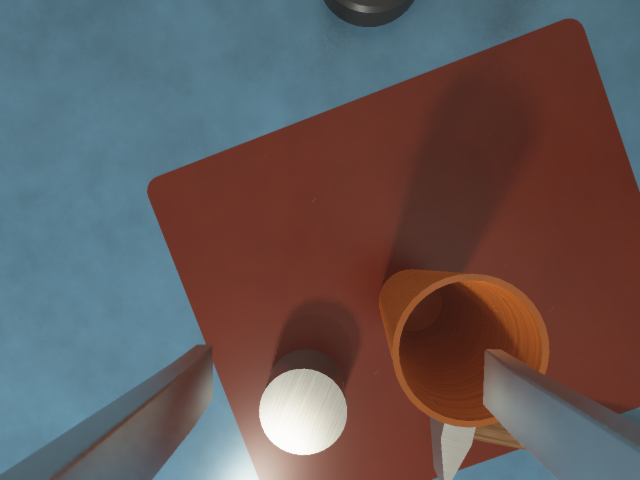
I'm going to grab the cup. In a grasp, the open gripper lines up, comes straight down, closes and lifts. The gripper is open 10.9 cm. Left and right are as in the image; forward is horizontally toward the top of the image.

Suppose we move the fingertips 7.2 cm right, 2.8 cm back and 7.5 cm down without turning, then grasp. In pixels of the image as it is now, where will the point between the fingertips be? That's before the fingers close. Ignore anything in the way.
(449, 363)

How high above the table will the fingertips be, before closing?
7.3 cm

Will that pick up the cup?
Yes
